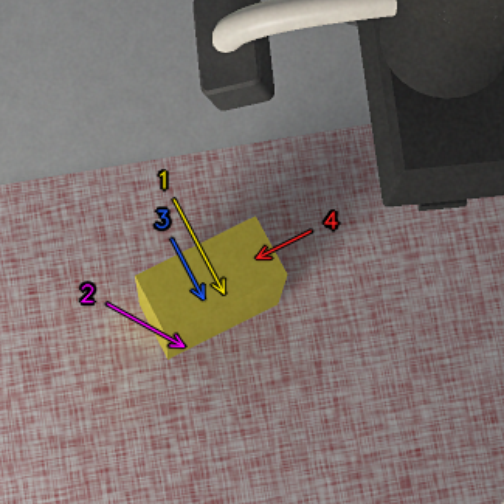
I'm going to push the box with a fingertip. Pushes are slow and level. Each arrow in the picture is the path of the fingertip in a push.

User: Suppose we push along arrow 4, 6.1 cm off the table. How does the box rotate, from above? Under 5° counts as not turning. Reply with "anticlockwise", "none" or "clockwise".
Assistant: none
